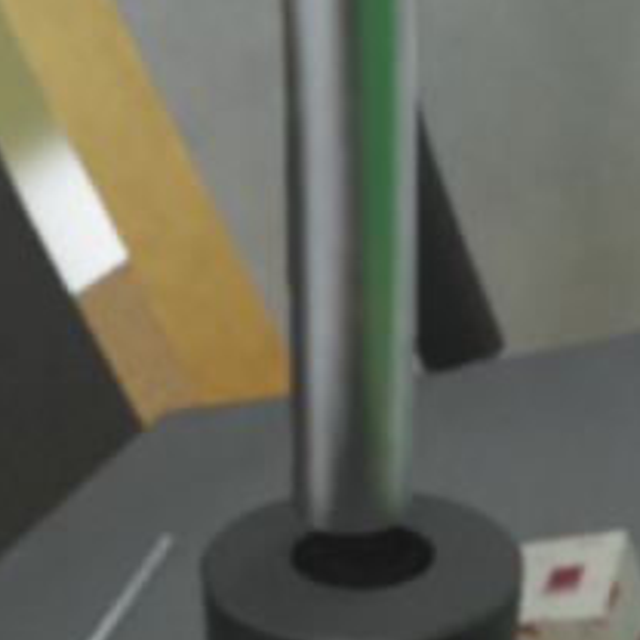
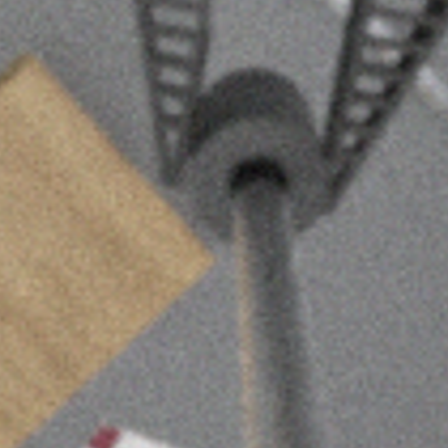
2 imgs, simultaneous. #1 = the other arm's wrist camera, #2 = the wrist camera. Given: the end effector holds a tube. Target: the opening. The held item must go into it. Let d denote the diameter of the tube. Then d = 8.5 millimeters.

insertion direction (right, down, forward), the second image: [0.03, -0.34, 0.94]
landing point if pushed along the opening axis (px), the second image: (259, 199)
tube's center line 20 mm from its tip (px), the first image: (350, 228)
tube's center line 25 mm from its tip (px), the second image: (266, 255)
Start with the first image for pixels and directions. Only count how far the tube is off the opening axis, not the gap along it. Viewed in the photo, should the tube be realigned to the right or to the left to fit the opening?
Right
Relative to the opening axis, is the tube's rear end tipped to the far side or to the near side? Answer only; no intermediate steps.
near side
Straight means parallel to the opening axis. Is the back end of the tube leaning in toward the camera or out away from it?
toward
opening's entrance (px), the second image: (258, 184)
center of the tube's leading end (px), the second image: (260, 205)
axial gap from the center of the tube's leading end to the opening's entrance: 2.7 mm
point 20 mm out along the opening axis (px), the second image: (262, 227)
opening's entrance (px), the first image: (362, 553)
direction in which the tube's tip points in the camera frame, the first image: [0.03, 0.98, 0.17]
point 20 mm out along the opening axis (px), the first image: (362, 274)
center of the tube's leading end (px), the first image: (350, 504)
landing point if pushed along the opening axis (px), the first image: (350, 537)
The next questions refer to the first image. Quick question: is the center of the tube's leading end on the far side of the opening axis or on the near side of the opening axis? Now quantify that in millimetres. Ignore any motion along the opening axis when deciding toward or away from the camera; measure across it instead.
2.4 mm to the far side
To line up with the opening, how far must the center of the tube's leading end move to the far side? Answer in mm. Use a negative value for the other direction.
-2.4
